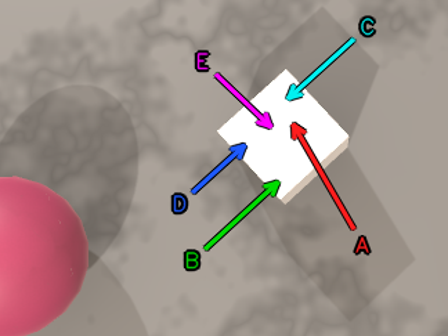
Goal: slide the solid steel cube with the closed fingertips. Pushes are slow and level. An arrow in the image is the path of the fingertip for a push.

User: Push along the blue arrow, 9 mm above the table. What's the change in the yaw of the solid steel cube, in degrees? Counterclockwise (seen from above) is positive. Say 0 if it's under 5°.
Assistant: -15
